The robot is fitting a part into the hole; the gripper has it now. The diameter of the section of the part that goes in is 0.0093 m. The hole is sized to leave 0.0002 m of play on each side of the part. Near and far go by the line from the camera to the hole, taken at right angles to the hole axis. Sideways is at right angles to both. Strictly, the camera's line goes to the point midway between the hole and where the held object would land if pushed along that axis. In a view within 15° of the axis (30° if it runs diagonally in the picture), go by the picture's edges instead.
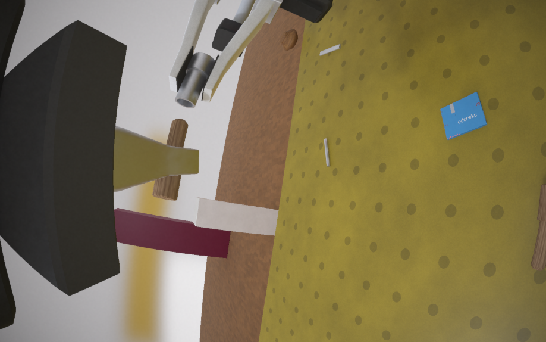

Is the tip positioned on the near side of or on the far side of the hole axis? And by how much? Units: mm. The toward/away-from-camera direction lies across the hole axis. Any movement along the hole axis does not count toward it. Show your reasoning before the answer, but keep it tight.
Tip at [180, 120], hole at [184, 103]
Gap along the axis ≈ 10.3 mm
Pushed straight in, it lands at [187, 104]
Its miss has a component of 0.0 px to the far side
Scale that way ≈ 0.64 px/mm
Offset = 0.0 / 0.64 = 0.0 mm
Answer: 0.0 mm
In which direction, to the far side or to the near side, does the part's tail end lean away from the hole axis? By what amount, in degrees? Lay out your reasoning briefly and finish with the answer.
If it were straight, the part would be seen about 74° from end-on
It's seen about 67° from end-on
Its tail end leans 74 - 67 = 7° to the near side, so its tip points to the far side
Answer: Near side, 7°
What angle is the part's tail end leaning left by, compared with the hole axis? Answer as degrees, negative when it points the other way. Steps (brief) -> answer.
Tip at [180, 120]
30 mm back along its center line: [168, 174]
If it were straight, that would be at [161, 173]
The difference has a component of 6.7 px right
At about 1.9 px/mm, that's 6.7 / 1.9 = 3.5 mm
Its tail end leans asin(3.5 / 30) = 7° that way, so its tip points left
Answer: -7
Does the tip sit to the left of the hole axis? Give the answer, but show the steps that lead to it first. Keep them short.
Tip at [180, 120], hole at [184, 103]
Gap along the axis ≈ 10.3 mm
Pushed straight in, it lands at [187, 104]
Its miss has a component of 3.0 px right
Scale that way ≈ 1.76 px/mm
Offset = 3.0 / 1.76 = 1.7 mm
Answer: No
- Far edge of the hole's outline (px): [183, 105]
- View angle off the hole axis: 69°
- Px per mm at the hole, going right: 1.8
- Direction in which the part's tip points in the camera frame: [0.09, -0.96, 0.28]
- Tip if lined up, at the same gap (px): [177, 119]
